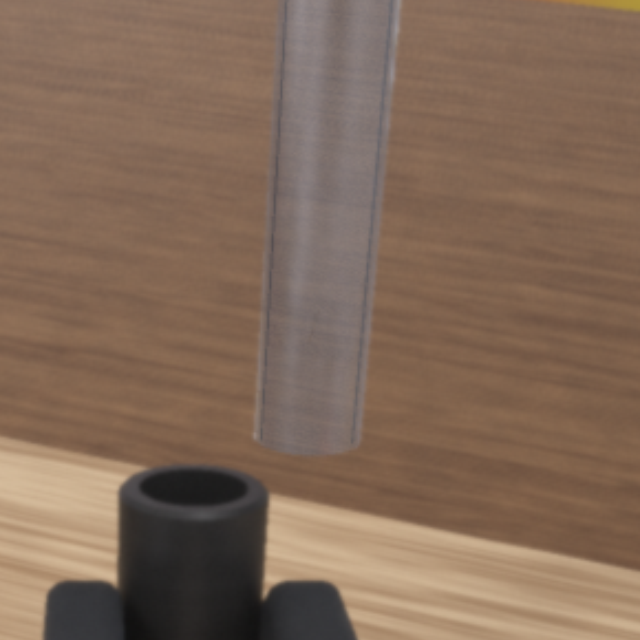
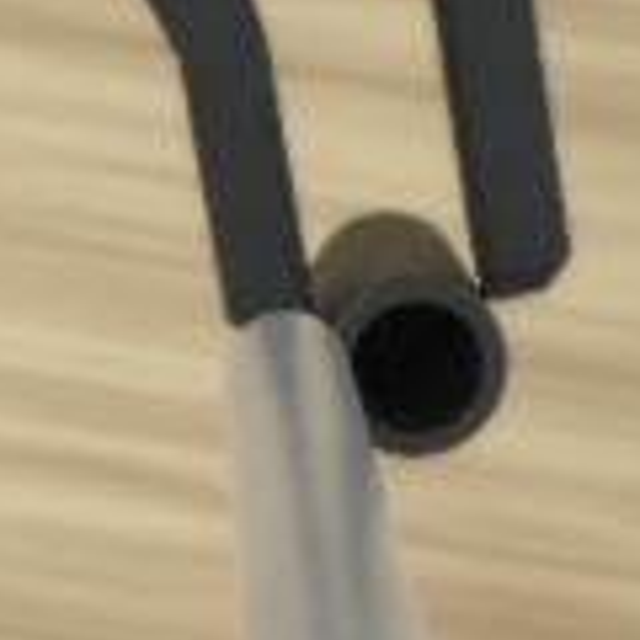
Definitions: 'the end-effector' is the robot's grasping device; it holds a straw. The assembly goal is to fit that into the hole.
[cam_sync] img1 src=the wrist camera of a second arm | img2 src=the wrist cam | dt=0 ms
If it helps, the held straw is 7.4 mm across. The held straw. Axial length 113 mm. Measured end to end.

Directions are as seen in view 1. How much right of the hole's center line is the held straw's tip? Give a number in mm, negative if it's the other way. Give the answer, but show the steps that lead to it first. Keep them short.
Tip at (306, 438), hole at (193, 487)
Gap along the axis ≈ 4.3 mm
Pushed straight in, it lands at (302, 495)
Its miss has a component of 109.3 px right
Scale that way ≈ 13.88 px/mm
Offset = 109.3 / 13.88 = 7.9 mm
So: 7.9
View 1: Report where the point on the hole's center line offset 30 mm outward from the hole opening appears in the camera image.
(209, 33)
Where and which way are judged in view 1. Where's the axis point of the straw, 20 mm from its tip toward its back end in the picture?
(329, 134)
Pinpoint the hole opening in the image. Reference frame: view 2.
(416, 367)
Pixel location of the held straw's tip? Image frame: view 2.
(286, 374)
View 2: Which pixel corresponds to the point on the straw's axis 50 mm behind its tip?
(316, 554)
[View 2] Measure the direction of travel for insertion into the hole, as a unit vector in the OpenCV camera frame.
[0.02, -0.33, 0.94]
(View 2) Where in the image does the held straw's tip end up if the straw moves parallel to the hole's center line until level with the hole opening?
(284, 363)
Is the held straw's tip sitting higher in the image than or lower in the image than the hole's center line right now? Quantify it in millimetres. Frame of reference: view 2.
Higher, 0.2 mm
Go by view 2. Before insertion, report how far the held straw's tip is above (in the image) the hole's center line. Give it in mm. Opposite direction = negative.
0.2
